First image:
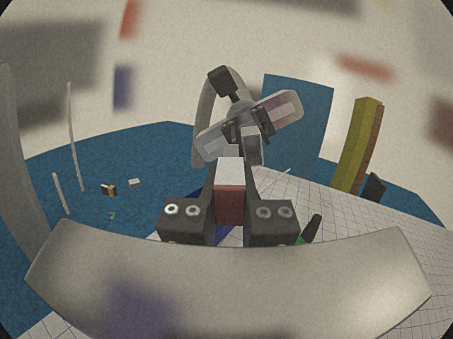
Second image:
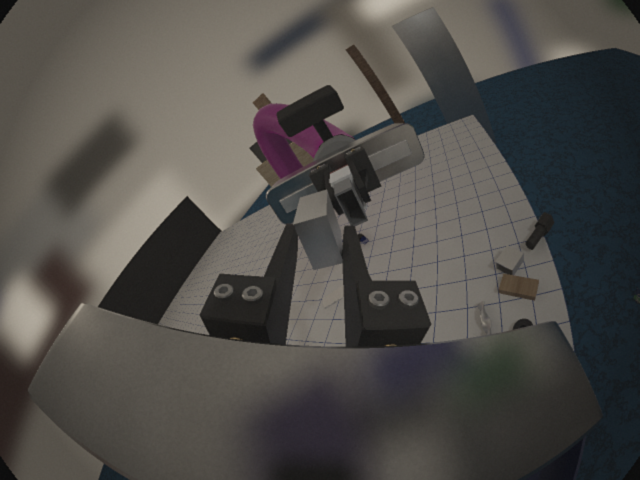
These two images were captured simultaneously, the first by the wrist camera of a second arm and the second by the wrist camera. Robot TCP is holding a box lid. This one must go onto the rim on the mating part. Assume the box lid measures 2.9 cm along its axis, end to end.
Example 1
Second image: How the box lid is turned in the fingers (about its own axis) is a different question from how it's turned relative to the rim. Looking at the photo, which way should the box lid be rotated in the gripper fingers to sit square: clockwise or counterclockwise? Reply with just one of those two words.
clockwise

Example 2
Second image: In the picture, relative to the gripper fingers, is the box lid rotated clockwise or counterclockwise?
It's rotated counterclockwise.

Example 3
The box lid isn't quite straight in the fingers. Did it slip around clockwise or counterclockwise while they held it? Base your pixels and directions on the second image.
It slipped around counterclockwise, 20 degrees.

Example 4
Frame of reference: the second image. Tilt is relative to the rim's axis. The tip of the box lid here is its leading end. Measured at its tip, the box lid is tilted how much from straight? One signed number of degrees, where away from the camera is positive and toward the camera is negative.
-6°

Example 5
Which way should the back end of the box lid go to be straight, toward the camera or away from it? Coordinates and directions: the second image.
Toward the camera, by 6°.

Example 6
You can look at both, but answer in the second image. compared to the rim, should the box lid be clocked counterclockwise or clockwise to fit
counterclockwise

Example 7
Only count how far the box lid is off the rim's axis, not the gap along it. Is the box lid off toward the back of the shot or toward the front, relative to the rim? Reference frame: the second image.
Toward the back

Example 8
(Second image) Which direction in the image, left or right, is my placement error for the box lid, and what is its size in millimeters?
Left, 17.1 mm

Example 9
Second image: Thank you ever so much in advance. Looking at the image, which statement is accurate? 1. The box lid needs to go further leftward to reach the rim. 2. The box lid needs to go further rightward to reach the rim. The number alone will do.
2

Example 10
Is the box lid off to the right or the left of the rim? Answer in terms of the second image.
It's off to the left.
